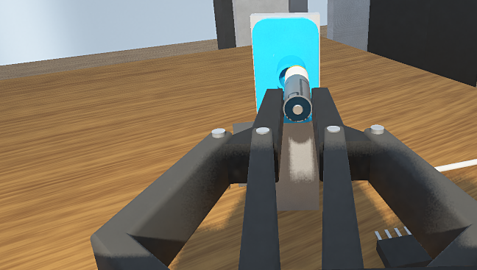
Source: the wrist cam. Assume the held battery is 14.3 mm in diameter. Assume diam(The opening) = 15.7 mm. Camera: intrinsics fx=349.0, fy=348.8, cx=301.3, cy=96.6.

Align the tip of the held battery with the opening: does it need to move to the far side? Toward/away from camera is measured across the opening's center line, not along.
Yes

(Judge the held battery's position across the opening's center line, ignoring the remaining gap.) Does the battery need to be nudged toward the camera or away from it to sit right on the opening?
Away from it

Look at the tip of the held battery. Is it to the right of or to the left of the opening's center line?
Right
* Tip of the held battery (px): [296, 76]
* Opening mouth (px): [291, 78]
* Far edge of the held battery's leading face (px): [296, 86]
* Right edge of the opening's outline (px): [303, 78]
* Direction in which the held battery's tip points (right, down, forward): [-0.03, -0.38, 0.93]
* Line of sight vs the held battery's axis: 19°
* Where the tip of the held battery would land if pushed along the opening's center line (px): [296, 71]
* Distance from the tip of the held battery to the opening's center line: 6 mm
